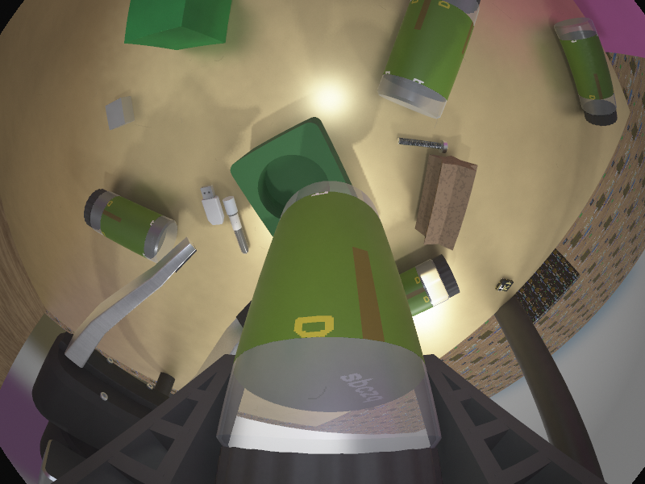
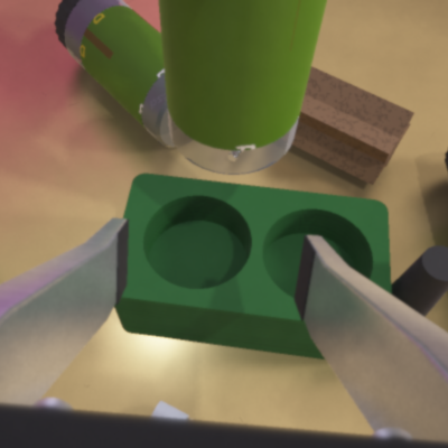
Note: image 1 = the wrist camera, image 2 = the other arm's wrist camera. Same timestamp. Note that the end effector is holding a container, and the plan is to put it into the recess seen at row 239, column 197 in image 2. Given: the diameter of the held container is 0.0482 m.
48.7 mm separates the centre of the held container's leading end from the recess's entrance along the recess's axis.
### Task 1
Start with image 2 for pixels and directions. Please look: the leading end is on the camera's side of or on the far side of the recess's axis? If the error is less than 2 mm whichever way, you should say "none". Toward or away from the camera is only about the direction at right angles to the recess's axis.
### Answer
far side

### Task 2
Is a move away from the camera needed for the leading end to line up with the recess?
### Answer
no

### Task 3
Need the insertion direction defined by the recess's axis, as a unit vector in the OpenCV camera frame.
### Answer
[-0.01, 0.46, 0.89]

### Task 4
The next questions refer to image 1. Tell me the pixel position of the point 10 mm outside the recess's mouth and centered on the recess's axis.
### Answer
(291, 196)

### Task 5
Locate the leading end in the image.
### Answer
(330, 225)

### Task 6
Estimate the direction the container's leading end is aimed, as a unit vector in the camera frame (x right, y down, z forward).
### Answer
[0.01, -0.55, 0.83]

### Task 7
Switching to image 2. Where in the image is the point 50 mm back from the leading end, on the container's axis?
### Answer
(241, 6)

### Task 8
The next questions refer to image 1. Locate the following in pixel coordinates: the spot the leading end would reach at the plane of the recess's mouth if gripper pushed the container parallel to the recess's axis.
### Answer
(329, 189)

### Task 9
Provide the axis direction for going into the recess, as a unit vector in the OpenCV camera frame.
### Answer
[0.00, -0.55, 0.83]

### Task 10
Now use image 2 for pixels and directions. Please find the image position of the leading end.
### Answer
(231, 128)

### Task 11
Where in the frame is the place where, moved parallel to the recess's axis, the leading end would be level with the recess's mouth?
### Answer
(225, 202)

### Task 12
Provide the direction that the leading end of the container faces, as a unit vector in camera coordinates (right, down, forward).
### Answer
[0.00, 0.45, 0.89]

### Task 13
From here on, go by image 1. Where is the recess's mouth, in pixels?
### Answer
(293, 190)

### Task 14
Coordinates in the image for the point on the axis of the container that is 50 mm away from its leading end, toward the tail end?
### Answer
(329, 303)

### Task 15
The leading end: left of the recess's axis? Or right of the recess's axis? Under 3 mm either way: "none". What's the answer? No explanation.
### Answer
right
